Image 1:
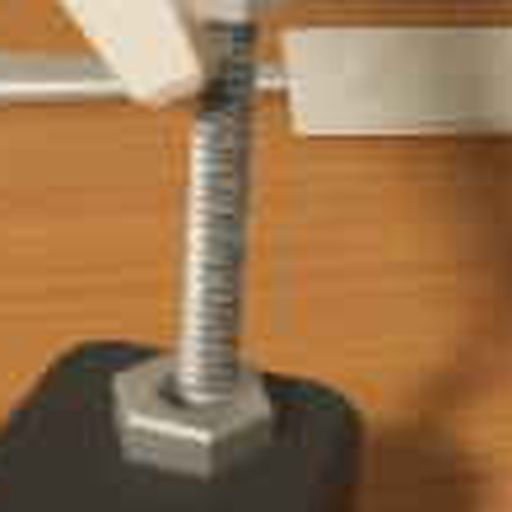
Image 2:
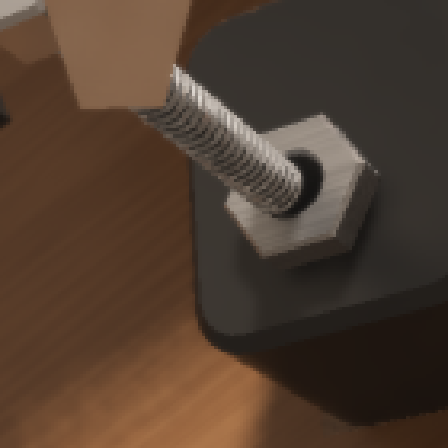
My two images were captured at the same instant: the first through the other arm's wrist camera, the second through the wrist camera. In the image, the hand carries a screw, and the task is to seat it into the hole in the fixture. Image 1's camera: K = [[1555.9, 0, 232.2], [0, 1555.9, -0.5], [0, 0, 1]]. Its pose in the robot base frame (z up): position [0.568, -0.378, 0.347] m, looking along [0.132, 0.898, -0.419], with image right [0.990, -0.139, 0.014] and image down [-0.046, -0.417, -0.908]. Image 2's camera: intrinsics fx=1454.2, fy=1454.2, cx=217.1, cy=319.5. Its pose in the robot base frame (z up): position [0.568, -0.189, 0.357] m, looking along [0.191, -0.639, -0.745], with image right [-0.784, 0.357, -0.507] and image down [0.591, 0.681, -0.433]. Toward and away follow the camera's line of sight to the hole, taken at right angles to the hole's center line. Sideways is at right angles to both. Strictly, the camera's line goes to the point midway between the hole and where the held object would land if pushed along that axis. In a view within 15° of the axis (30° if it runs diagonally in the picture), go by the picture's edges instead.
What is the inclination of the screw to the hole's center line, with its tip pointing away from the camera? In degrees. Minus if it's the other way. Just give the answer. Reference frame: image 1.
0
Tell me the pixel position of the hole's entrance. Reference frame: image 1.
(193, 389)
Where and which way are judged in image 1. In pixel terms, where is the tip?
(207, 388)
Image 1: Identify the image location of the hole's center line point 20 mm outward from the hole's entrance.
(205, 164)
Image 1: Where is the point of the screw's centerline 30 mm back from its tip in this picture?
(227, 42)
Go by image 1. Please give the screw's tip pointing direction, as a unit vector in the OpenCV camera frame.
[-0.06, 0.95, 0.30]
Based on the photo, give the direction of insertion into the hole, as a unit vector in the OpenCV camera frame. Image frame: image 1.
[-0.06, 0.95, 0.30]
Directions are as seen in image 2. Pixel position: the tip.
(278, 189)
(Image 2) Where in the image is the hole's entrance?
(290, 183)
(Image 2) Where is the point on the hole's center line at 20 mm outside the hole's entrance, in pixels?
(168, 82)
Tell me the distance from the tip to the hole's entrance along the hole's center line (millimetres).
0.2 mm
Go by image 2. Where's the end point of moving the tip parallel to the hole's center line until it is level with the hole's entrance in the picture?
(279, 190)
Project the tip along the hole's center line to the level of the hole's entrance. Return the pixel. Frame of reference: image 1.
(207, 390)
